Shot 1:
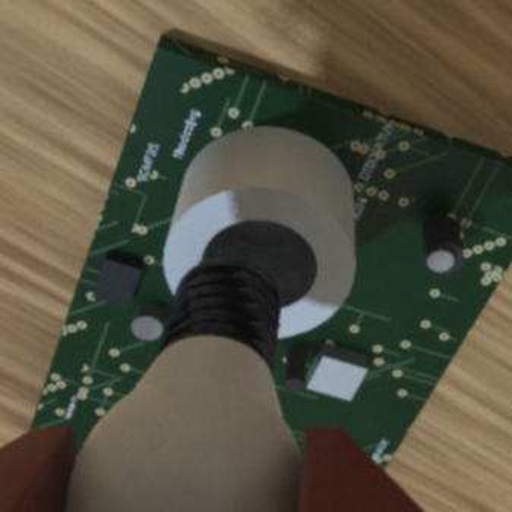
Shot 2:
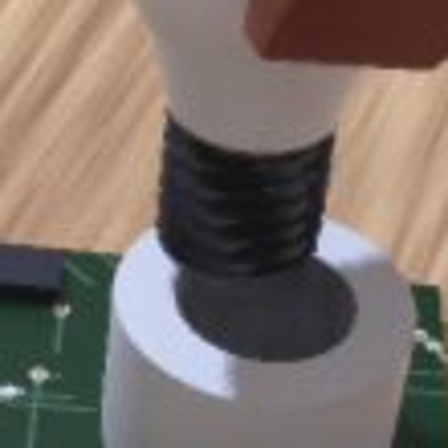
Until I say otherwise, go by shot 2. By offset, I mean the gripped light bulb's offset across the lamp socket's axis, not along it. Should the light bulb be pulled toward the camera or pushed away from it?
pulled
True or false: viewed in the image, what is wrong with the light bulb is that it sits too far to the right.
False
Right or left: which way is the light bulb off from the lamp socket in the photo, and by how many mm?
Left, 3 mm
